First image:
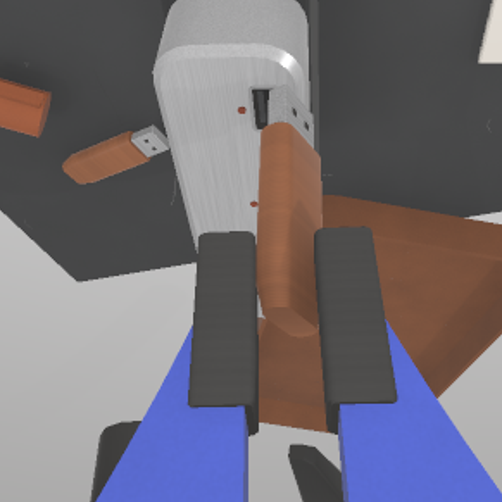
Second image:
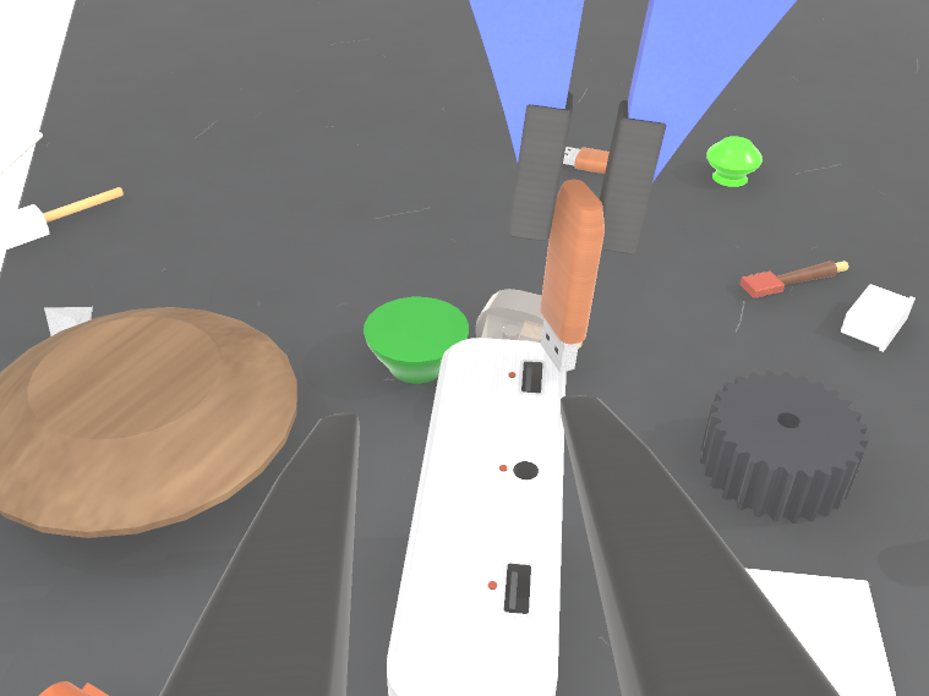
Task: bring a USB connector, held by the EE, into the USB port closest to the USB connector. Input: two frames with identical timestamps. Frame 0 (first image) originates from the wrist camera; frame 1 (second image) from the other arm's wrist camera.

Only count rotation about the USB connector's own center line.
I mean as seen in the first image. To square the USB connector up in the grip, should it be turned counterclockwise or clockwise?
clockwise
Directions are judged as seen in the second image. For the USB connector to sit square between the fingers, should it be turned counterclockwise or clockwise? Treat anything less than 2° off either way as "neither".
clockwise
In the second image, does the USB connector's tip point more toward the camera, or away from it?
away
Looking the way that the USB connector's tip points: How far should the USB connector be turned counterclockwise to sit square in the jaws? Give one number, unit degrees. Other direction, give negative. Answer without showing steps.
-30
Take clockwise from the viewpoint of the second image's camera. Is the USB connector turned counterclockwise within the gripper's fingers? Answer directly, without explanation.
yes
